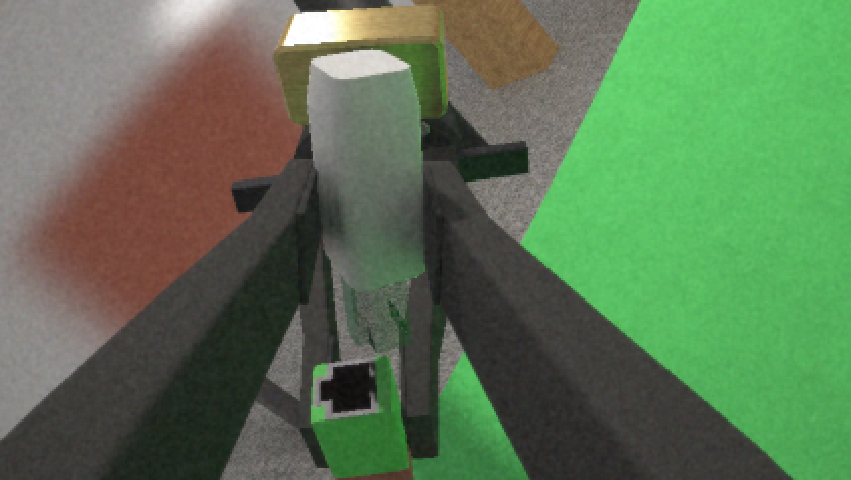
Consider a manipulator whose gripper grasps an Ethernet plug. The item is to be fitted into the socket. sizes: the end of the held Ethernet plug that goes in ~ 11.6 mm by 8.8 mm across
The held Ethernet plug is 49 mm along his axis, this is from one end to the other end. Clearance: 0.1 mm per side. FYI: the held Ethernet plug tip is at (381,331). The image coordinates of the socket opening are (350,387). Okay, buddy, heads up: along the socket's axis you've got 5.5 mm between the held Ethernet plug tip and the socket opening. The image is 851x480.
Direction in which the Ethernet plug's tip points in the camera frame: [0.01, 0.92, 0.39]
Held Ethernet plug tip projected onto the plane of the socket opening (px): (387,353)
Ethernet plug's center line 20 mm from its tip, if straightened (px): (360,238)
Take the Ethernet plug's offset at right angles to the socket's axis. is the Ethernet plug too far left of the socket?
no
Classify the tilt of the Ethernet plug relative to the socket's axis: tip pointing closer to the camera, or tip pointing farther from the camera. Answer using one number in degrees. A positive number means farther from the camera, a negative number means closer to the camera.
-1.2
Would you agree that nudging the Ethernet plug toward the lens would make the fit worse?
No
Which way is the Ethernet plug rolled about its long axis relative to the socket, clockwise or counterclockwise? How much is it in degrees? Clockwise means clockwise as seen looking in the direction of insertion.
21.6° counterclockwise
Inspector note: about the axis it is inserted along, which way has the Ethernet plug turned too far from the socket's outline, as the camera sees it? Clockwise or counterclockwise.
counterclockwise
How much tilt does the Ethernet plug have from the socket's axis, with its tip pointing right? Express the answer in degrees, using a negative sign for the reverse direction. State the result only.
-5.9
